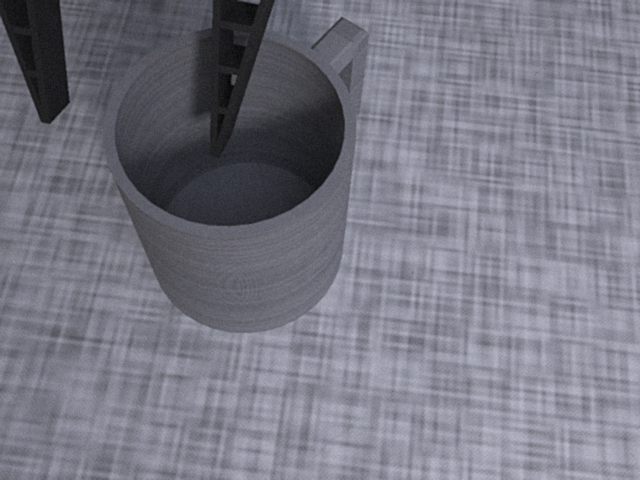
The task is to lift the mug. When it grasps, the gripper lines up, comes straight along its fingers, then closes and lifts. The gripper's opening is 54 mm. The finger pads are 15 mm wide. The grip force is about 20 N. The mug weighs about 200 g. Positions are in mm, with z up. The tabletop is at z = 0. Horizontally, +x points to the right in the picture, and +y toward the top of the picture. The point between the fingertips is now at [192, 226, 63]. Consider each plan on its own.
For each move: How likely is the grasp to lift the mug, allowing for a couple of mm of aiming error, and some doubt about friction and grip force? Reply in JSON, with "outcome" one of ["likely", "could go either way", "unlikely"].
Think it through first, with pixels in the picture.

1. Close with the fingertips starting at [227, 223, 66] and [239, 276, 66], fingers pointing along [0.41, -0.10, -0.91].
Open fingertips: [241, 132] and [282, 10]
Their height above the table: 66 mm
Way in: clear.
The fingers overlap it by 21 mm from their tips.
Width at the pads: 7 mm
Once gripped, the pads press on it about 10° from head-on.
Weight: about 200 g
Center of mass: [252, 188]
The pads can hold that.
Answer: {"outcome": "likely"}

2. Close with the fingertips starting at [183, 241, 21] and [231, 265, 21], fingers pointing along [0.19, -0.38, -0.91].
Open fingertips: [137, 157] and [263, 107]
Their height above the table: 21 mm
Way in: clear.
The fingers overlap it by 6 mm from their tips.
They only catch its edge, so the first finger pushes it aside.
Answer: {"outcome": "unlikely"}

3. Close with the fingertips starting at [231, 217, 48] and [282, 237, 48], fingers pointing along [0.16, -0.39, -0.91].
Open fingertips: [257, 175] and [398, 128]
Their height above the table: 48 mm
Way in: clear.
The fingers overlap it by 41 mm from their tips.
Width at the pads: 10 mm
Once gripped, the pads press on it about 15° from head-on.
Weight: about 200 g
Center of mass: [252, 188]
The pads can hold that.
Answer: {"outcome": "likely"}
